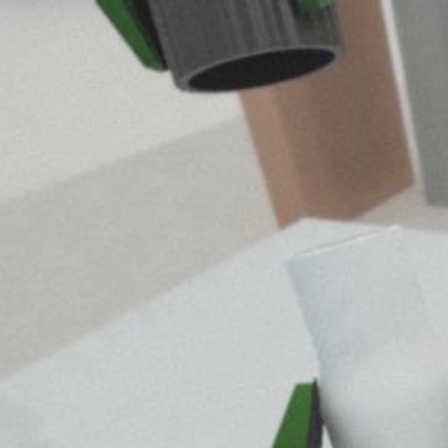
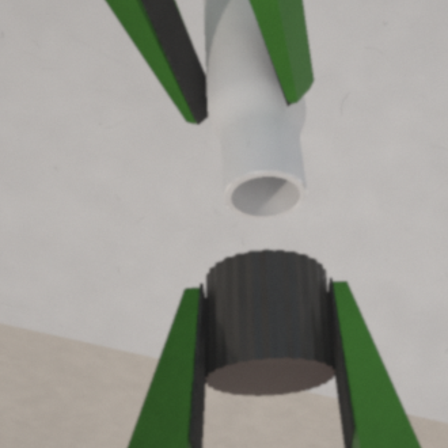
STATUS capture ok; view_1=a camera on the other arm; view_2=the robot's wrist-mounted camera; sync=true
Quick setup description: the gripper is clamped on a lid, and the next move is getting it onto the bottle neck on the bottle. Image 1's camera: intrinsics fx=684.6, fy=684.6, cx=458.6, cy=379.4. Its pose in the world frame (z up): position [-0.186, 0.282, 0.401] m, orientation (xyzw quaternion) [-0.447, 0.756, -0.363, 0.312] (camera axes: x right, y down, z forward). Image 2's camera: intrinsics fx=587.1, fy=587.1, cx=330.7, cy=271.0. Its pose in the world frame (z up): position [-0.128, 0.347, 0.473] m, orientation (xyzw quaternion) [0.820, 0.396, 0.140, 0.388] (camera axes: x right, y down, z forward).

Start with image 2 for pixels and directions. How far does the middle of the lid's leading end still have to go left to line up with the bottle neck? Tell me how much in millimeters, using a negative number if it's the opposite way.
-1.5
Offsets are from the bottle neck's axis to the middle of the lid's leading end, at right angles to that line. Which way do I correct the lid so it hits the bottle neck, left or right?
right
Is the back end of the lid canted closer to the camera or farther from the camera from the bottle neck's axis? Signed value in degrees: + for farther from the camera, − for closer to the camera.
+1
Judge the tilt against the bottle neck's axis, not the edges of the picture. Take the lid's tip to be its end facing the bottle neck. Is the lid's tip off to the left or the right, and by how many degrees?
The right, 2°
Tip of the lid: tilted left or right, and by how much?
Right by 2°
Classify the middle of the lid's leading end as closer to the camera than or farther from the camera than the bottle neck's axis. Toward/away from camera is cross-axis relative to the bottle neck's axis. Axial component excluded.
Closer
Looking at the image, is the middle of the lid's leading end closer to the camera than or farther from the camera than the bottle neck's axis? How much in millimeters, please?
9.5 mm closer
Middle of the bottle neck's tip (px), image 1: (342, 241)
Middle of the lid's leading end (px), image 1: (263, 71)
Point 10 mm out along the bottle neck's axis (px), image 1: (325, 186)
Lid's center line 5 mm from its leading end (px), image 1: (253, 37)
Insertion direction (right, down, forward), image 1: [0.27, 0.93, 0.27]
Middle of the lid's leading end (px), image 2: (266, 278)
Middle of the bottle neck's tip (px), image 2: (265, 197)
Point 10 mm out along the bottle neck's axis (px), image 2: (268, 229)
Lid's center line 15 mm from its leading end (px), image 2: (269, 340)
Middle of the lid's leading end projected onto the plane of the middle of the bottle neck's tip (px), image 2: (257, 176)
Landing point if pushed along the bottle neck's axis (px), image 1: (321, 248)
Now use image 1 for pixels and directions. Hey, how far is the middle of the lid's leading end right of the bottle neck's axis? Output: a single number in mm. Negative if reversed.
-4.0
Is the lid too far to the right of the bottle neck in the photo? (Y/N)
N
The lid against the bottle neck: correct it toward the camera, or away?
away
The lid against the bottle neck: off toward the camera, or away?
toward the camera
